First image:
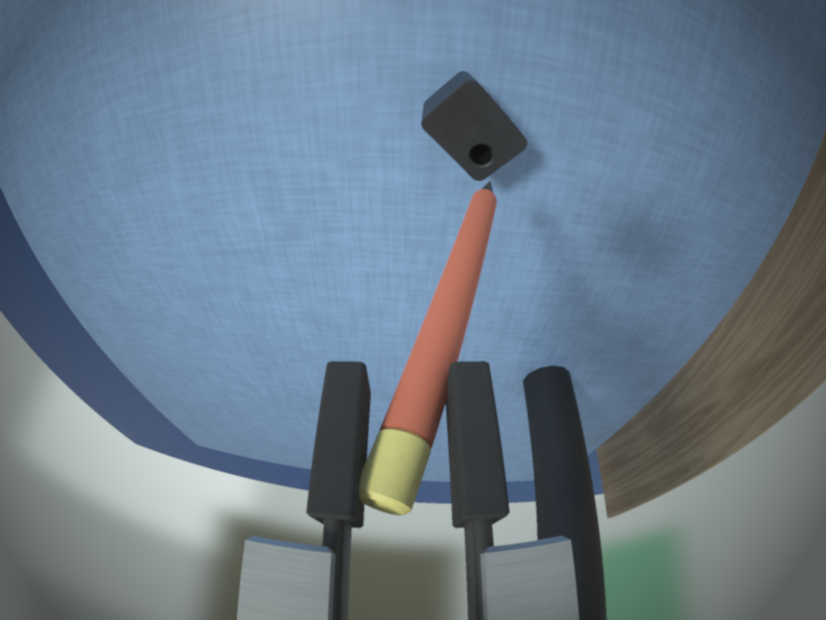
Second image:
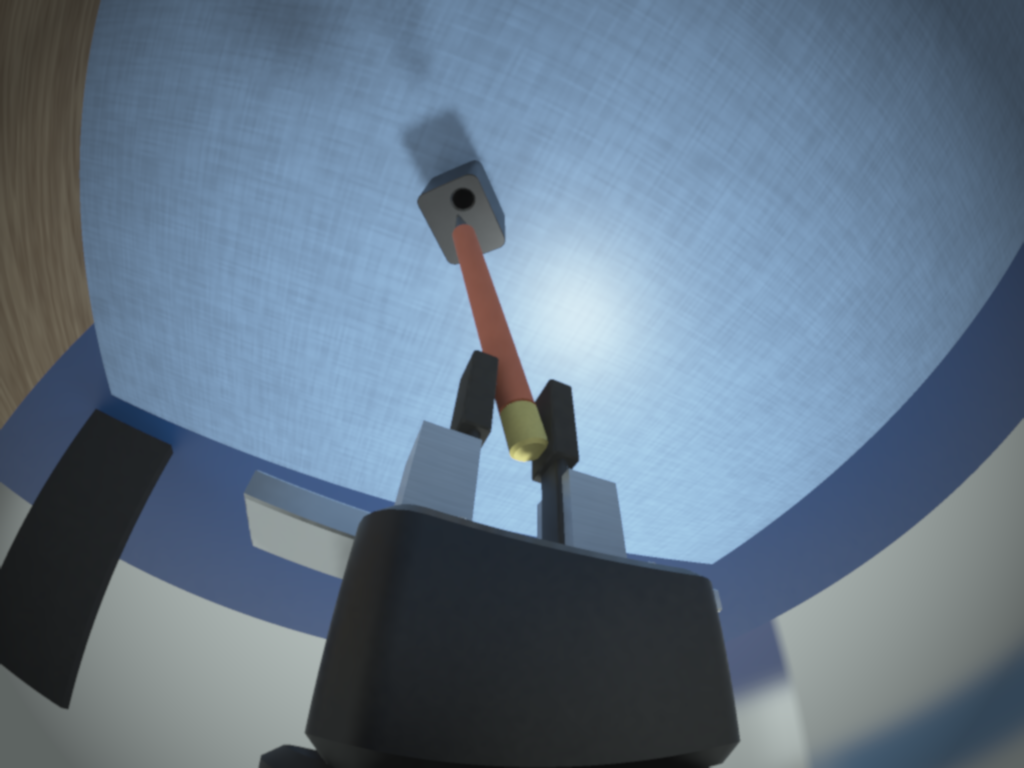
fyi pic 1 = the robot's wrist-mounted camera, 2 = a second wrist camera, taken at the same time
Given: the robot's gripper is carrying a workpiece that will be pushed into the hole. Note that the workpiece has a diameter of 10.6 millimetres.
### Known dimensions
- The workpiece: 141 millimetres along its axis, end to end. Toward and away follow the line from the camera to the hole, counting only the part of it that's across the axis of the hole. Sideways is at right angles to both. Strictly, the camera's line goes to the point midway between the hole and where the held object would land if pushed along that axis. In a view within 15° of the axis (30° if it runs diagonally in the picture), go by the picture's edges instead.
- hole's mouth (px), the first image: (481, 155)
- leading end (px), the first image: (489, 182)
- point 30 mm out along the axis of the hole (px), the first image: (489, 177)
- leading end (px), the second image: (457, 215)
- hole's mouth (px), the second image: (462, 199)
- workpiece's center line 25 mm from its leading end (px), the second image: (464, 237)
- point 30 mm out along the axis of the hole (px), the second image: (457, 214)
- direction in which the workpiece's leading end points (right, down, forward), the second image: [-0.22, -0.73, 0.65]
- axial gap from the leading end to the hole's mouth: 33.4 mm
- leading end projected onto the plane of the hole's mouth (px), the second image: (463, 198)
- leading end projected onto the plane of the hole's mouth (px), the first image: (481, 157)
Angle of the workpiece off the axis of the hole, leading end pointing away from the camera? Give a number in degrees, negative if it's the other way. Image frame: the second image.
-3
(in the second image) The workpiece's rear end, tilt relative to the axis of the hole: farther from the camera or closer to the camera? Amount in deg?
3 degrees farther
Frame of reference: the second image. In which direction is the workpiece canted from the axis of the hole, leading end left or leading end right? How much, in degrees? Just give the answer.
14 degrees left
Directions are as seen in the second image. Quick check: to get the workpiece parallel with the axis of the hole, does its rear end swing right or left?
left
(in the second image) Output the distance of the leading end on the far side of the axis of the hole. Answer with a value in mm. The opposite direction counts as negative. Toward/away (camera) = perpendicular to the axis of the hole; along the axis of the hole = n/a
-1.0
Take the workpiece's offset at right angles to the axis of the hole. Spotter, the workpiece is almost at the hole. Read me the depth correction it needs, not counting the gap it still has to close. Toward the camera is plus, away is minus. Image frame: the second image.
-1.0 mm
